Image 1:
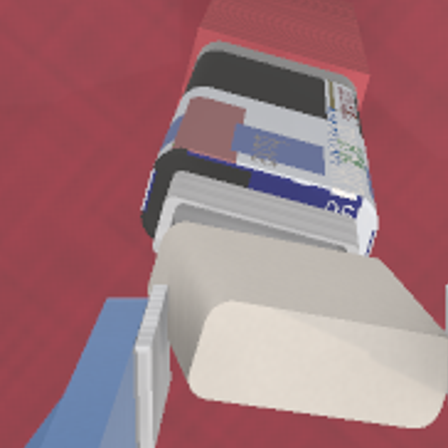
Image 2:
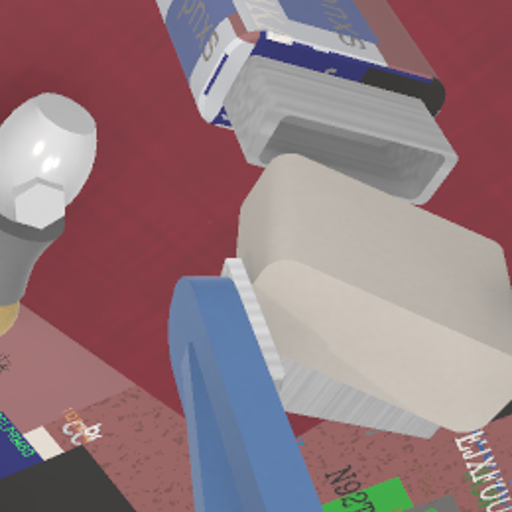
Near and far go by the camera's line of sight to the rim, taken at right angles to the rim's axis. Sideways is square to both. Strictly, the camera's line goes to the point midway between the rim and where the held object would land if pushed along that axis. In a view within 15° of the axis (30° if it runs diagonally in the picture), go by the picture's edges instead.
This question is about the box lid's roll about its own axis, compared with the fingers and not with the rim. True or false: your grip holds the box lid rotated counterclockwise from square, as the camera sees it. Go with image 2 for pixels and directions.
False
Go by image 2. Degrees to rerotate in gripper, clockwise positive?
-17.9°
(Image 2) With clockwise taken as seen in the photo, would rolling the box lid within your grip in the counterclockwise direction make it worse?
No
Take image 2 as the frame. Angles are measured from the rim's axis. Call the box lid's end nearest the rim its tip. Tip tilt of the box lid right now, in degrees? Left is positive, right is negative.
-10.9°
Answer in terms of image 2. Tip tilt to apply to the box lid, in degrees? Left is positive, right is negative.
+10.9°
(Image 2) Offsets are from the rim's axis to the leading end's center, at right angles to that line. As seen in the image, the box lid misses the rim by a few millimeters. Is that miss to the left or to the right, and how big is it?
To the left, 2.0 mm
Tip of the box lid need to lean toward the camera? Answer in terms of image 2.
Yes
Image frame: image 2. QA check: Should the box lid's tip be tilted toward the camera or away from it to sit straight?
The tip should be tilted 13.9° toward the camera.
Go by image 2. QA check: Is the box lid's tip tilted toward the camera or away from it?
The tip is tilted 13.9° away from the camera.
